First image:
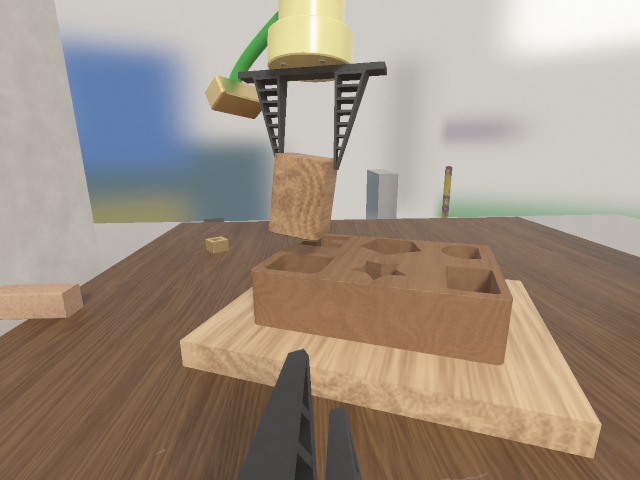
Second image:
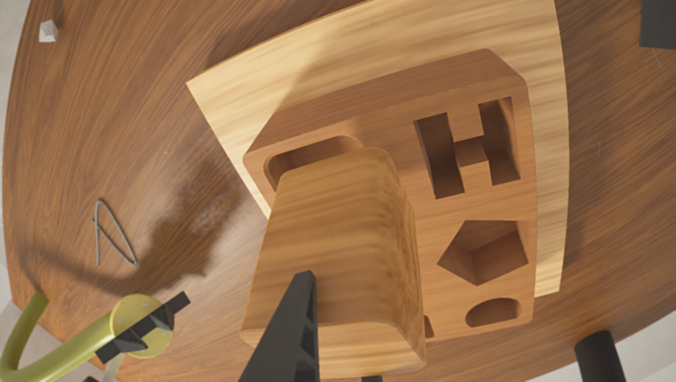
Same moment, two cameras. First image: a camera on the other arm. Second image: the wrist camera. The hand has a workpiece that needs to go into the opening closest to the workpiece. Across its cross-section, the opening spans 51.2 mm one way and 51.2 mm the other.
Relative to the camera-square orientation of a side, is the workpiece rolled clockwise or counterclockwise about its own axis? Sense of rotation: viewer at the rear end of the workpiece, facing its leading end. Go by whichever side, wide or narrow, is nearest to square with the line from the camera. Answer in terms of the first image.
clockwise
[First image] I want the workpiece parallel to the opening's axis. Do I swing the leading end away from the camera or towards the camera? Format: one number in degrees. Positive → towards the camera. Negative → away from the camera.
+3
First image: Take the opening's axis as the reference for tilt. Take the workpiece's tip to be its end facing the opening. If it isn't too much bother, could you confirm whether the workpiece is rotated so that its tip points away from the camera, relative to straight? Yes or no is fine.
Yes
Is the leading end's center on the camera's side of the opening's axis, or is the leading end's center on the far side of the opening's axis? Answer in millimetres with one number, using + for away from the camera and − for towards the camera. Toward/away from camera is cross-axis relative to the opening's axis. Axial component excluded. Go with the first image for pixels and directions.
+20
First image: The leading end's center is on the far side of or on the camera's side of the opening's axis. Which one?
far side
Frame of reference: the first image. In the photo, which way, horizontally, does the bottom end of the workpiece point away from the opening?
Left
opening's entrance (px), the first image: [299, 261]
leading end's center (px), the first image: [300, 230]
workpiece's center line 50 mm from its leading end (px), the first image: [305, 178]
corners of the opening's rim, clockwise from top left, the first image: [261, 267], [285, 251], [334, 255], [316, 273]
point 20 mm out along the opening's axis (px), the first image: [299, 240]
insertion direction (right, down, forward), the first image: [0.01, 0.97, 0.26]
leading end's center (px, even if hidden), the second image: [349, 199]
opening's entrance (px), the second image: [324, 188]
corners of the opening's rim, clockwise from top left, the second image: [260, 161], [353, 132], [386, 214], [302, 232]
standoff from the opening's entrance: 25 mm
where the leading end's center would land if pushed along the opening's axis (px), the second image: [354, 169]
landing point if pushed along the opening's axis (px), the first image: [300, 254]
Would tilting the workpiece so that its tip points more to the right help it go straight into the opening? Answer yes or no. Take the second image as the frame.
yes
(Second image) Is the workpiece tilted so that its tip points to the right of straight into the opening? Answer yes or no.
no
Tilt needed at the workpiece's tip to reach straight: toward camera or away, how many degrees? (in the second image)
Away, 6°
